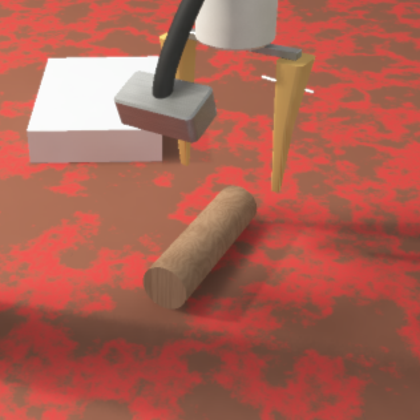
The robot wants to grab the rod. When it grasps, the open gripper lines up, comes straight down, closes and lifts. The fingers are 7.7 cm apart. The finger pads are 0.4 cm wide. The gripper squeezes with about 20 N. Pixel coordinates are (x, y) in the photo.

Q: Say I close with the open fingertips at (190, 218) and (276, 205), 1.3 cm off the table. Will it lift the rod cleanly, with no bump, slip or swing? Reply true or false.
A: false
